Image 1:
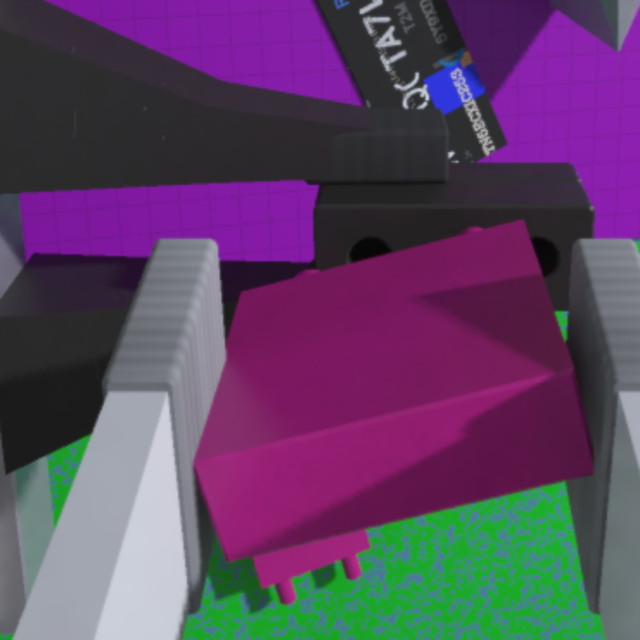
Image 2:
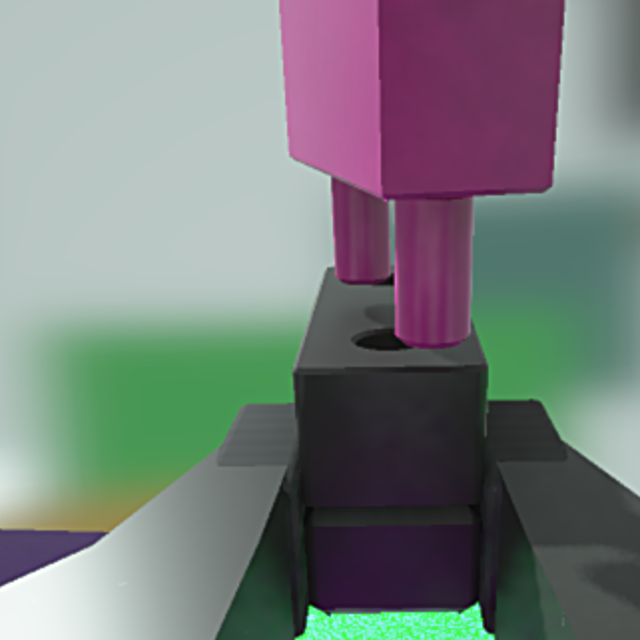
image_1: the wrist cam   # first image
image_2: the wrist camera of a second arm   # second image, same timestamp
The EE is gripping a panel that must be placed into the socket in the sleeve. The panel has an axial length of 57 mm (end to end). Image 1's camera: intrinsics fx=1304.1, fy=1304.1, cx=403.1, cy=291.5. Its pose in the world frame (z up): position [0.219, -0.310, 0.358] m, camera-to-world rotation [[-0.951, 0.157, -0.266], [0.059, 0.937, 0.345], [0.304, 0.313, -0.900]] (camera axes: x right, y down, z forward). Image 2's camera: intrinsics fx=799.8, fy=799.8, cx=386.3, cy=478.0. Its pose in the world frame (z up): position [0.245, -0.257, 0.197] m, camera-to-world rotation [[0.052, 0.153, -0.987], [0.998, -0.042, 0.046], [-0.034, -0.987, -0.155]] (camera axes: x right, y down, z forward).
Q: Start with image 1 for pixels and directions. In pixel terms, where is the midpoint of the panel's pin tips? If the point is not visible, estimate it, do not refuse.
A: (392, 266)
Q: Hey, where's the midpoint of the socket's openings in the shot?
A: (453, 259)
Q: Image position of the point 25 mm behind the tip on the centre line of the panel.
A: (393, 338)
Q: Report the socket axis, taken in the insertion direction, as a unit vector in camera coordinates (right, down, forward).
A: [0.00, -0.35, 0.94]
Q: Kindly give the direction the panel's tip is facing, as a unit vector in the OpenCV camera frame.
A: [-0.01, -0.35, 0.94]
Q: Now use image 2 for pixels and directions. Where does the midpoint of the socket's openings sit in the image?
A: (389, 305)
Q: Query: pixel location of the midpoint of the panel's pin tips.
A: (392, 306)
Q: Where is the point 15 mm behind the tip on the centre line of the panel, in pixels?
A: (390, 115)
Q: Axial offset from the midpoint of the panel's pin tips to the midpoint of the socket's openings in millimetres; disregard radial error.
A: 2.0 mm
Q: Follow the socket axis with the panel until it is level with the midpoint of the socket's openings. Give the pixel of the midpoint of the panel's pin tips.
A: (393, 329)
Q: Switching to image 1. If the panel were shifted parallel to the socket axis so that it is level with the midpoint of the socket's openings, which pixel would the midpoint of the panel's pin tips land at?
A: (392, 261)
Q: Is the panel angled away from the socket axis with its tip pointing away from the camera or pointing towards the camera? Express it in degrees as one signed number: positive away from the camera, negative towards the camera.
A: 0
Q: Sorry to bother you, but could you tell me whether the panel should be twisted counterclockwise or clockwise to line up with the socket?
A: Clockwise
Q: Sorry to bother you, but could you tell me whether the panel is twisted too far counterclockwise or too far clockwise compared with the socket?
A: Counterclockwise
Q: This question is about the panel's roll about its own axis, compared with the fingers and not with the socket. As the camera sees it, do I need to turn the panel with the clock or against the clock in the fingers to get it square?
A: with
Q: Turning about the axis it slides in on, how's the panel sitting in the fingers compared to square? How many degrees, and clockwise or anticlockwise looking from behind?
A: 15 degrees anticlockwise
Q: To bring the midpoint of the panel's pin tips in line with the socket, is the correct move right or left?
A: Right
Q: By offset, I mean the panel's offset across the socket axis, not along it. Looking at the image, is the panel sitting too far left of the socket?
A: Yes
